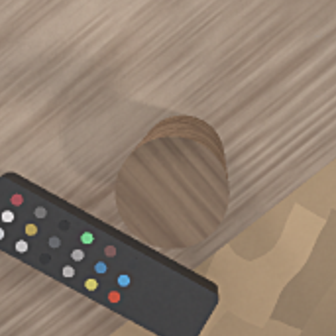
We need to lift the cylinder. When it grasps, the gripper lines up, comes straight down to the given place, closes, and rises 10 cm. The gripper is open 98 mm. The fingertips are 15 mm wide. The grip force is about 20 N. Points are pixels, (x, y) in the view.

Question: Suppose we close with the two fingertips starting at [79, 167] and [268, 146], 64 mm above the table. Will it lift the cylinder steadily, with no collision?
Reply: Yes.
